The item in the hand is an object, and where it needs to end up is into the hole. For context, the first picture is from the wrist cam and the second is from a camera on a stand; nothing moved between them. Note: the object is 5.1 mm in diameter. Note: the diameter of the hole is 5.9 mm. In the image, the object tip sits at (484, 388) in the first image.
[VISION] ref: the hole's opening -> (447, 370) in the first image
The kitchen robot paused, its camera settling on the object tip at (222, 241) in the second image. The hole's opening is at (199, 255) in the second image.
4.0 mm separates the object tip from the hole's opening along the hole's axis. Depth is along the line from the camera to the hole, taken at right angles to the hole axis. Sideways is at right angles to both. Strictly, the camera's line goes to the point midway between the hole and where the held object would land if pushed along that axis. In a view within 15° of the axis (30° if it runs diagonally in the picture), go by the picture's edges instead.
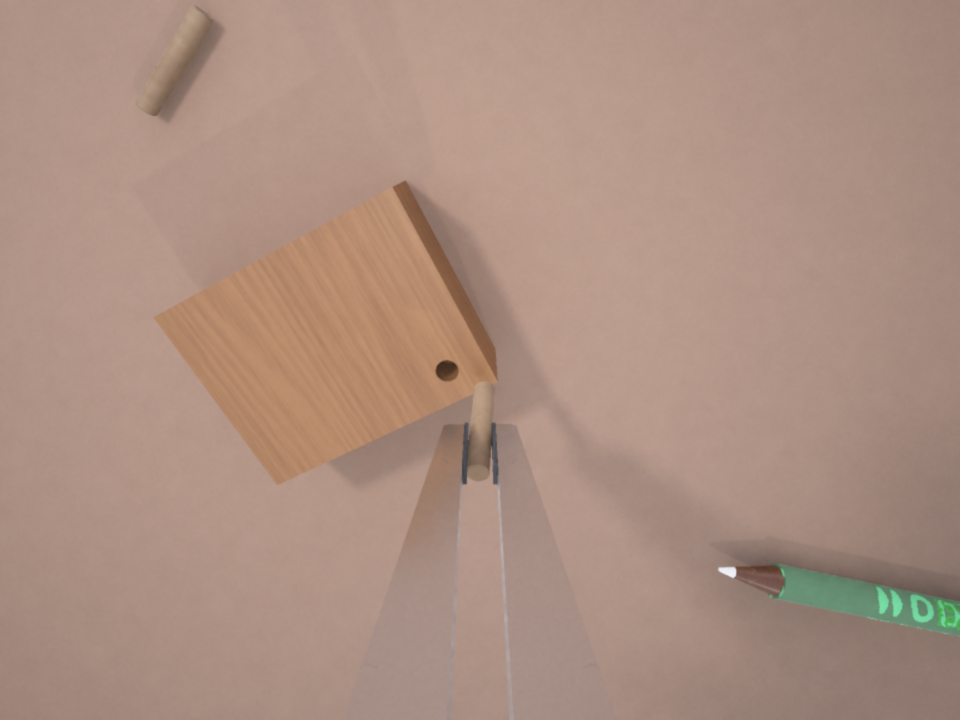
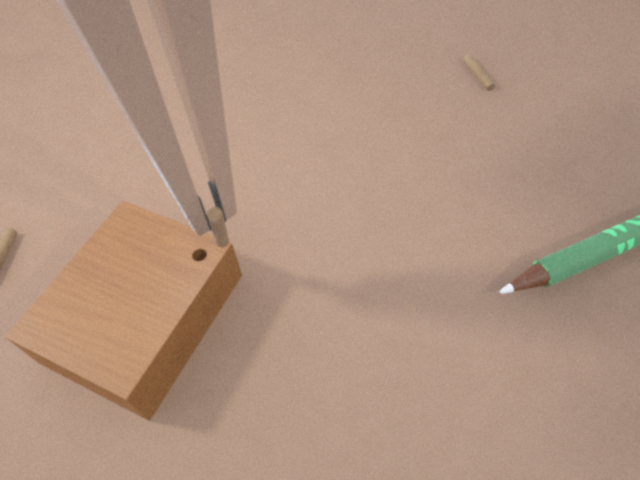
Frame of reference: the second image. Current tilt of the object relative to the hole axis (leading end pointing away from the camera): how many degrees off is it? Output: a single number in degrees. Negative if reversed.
16.7
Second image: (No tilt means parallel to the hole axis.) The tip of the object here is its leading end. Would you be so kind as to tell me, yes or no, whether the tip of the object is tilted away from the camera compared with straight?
Yes
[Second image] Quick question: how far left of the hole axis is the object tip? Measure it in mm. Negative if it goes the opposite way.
-9.9
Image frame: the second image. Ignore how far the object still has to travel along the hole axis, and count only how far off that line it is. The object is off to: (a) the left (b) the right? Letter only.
b
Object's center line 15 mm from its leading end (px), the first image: (481, 430)
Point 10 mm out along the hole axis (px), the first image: (444, 386)
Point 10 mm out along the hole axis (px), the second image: (193, 240)
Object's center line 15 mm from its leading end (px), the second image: (218, 227)
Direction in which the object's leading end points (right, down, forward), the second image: [-0.09, 0.34, 0.93]
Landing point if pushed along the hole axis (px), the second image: (224, 247)
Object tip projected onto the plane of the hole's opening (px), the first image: (484, 382)
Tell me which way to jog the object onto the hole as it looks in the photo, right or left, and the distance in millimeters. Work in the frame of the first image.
Left, 9.6 millimeters
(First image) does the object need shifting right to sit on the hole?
no
